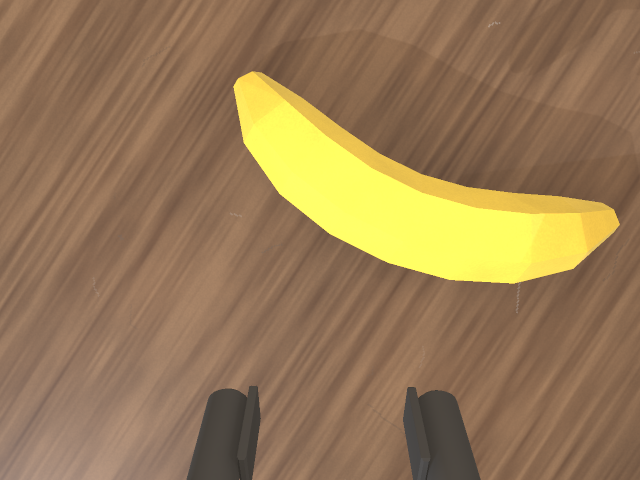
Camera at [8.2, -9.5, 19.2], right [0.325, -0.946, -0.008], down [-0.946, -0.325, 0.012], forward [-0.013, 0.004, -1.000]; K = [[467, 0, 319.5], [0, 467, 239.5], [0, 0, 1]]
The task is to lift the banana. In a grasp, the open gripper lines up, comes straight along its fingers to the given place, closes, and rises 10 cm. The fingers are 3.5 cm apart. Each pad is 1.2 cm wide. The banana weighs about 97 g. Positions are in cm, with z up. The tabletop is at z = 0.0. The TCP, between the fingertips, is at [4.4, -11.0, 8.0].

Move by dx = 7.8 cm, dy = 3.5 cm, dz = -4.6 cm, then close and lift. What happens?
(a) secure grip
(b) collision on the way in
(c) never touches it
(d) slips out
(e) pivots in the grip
c
